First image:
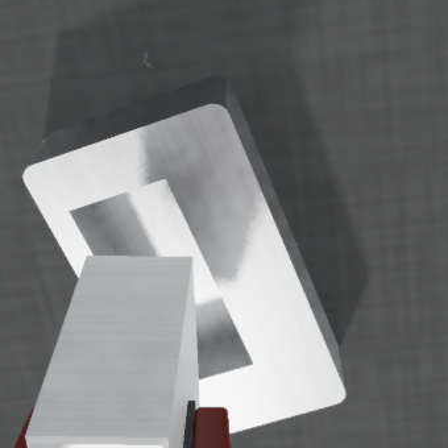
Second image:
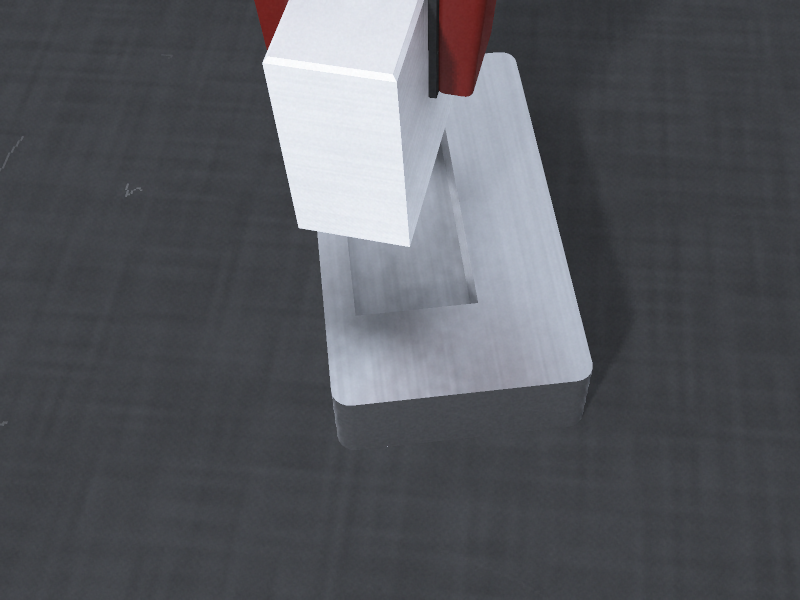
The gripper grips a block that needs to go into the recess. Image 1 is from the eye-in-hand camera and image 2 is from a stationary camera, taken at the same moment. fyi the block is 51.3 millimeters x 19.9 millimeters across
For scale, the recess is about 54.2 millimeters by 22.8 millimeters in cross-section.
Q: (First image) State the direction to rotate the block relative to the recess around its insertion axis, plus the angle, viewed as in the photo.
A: counterclockwise, 20°

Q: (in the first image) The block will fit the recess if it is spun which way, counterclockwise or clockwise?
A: counterclockwise
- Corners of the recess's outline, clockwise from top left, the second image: (333, 109), (439, 98), (478, 302), (355, 315)

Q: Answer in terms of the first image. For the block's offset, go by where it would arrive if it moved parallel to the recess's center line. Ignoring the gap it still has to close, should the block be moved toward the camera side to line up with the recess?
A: Yes

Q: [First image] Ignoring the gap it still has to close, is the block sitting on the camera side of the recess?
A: No
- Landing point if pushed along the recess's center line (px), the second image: (393, 200)
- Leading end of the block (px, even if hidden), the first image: (149, 353)
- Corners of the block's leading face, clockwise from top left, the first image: (91, 256), (189, 257), (198, 437), (115, 436)

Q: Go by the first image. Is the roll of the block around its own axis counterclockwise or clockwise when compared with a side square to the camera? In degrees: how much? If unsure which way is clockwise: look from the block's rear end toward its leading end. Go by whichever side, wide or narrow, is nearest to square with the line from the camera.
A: Counterclockwise, 11 deg
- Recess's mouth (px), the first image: (166, 291)
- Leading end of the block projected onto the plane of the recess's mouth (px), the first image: (160, 293)
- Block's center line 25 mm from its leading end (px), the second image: (381, 28)
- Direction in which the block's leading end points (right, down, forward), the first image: [0.01, -0.47, 0.88]
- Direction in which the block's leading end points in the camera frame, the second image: [0.05, 0.54, 0.84]
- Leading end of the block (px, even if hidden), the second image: (390, 128)
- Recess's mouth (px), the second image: (400, 199)
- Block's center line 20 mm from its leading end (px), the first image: (134, 436)

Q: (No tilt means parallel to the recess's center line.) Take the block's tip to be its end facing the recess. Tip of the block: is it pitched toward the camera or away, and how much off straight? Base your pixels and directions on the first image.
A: Toward, 4°
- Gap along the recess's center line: 0.0199 m
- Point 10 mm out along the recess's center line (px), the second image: (399, 164)

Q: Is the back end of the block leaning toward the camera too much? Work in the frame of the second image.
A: Yes

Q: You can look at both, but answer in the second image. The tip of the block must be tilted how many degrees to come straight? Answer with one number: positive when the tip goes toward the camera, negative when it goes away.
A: +3°

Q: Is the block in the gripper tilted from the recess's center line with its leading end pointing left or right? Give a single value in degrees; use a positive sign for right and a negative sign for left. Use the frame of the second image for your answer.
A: 2

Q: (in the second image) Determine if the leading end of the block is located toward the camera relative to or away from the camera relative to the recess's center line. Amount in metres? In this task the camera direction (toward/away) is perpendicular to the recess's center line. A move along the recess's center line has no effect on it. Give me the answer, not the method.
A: Toward, 0.0001 m
